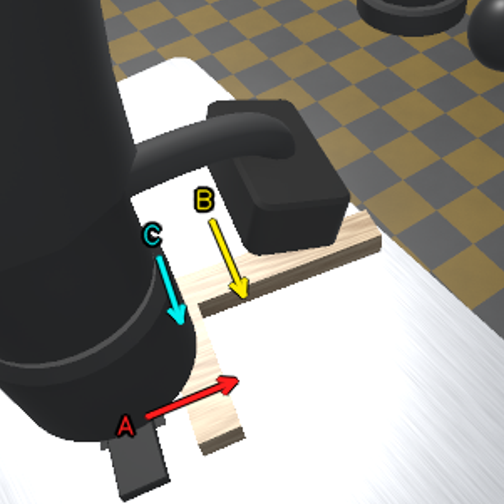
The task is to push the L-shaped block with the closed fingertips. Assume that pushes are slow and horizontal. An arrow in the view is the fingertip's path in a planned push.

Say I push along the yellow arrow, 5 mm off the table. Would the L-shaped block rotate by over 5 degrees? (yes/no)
no
